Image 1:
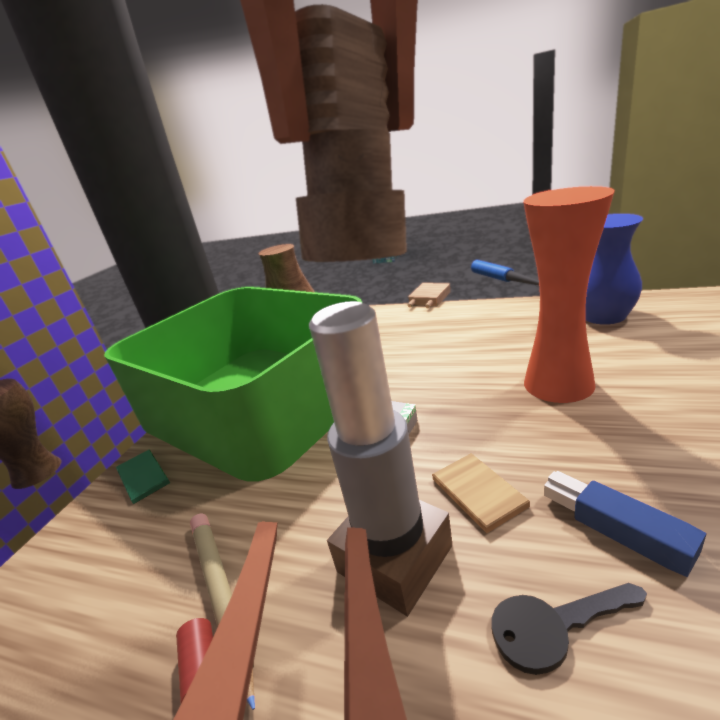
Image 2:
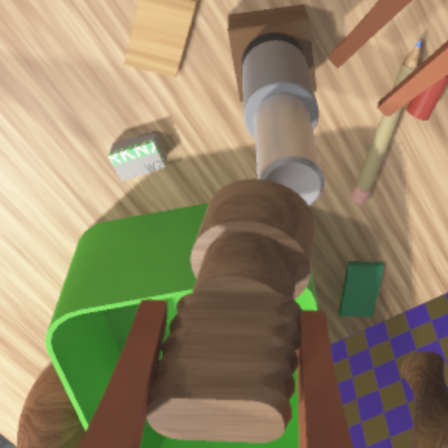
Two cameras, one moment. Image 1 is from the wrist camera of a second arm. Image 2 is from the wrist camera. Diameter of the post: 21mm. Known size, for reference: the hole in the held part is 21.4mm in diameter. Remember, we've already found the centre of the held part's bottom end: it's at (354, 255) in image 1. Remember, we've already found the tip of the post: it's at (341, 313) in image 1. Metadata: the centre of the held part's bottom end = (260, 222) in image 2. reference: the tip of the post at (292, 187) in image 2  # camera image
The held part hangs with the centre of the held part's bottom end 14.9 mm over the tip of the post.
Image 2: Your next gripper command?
Tilt the held part's back end 11.7° right, pivoting on its leading end. Move the held part 10.4 mm right. Then slide it straight on.
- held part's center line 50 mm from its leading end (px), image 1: (341, 64)
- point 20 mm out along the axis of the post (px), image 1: (327, 249)
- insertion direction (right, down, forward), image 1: [0.18, 0.86, 0.47]
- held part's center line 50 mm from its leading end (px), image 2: (223, 381)
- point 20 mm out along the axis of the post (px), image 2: (298, 229)
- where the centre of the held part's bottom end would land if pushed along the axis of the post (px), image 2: (258, 191)
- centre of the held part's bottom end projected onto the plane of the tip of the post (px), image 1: (362, 300)
